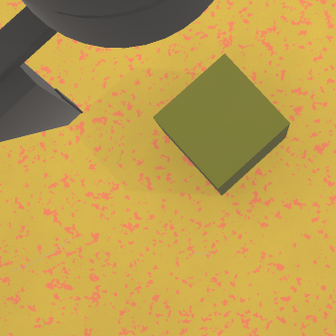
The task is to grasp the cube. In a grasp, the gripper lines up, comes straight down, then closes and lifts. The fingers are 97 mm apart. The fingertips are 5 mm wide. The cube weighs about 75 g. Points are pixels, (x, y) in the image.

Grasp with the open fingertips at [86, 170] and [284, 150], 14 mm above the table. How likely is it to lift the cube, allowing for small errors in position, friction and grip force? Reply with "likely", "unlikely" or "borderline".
unlikely
